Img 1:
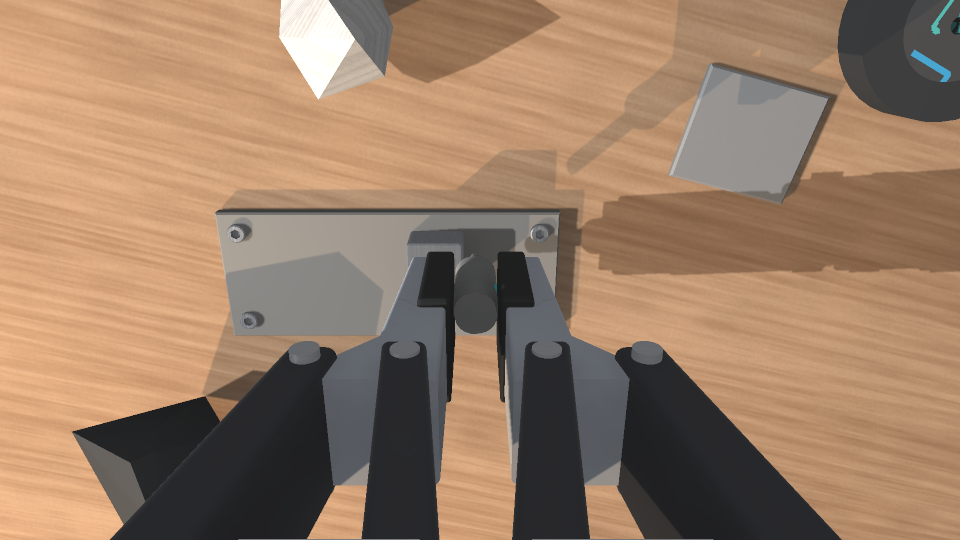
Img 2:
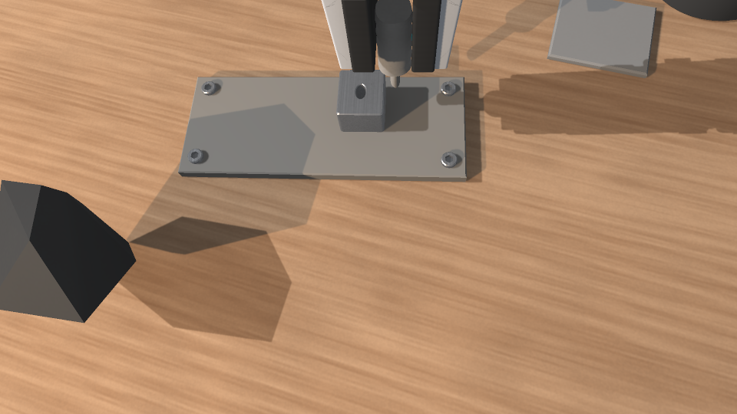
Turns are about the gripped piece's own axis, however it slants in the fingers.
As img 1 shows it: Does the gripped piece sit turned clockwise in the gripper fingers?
no
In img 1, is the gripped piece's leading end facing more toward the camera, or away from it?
away
